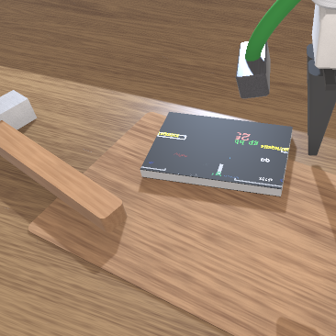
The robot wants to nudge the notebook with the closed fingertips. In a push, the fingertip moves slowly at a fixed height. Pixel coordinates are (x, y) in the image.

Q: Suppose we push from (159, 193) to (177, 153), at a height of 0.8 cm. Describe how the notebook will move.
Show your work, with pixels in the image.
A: In the image, it goes mostly up.
The center of mass is at (220, 150).
The push's line passes left of the center of mass.
Pushing up, left of the center of mass, turns it clockwise.
Answer: It slides, and turns clockwise by about 20° (seen from above).
